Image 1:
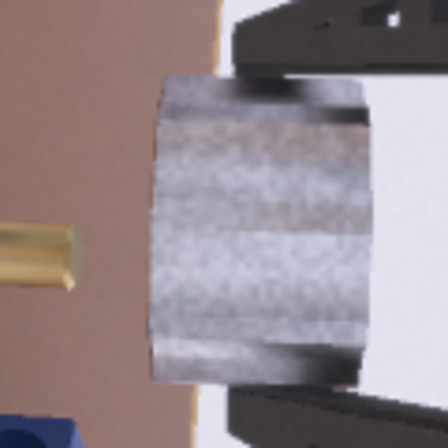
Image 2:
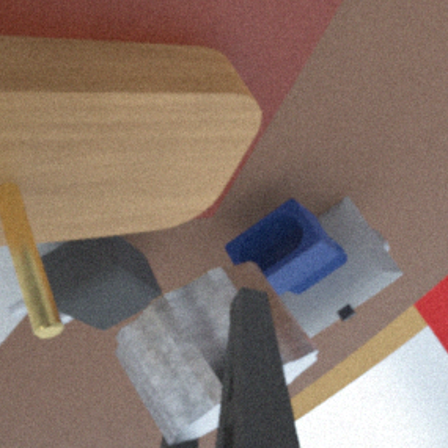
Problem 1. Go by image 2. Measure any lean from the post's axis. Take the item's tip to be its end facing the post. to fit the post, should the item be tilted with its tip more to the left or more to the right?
right
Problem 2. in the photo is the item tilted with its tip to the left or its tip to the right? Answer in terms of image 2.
left
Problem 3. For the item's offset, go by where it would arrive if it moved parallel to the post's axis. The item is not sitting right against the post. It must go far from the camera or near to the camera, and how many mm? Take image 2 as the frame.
Near to the camera, by 8.3 mm.
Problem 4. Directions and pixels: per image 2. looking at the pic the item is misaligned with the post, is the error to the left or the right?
to the right
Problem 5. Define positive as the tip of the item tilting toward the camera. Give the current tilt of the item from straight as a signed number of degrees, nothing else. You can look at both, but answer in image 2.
3
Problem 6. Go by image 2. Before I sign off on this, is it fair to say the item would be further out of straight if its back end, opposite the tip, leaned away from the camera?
Yes
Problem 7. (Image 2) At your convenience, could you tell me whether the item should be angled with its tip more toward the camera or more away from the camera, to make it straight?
Away
